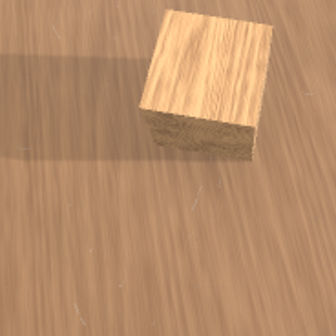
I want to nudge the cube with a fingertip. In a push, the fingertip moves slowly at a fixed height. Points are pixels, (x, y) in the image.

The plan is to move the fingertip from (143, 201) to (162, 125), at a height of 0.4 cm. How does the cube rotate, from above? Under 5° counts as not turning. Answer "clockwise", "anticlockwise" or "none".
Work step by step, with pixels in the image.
In the image, it goes mostly up.
The center of mass is at (210, 88). Projected to the push's height, it's at (212, 105).
The push's line passes left of the center of mass.
Pushing up, left of the center of mass, turns it clockwise.
Answer: clockwise
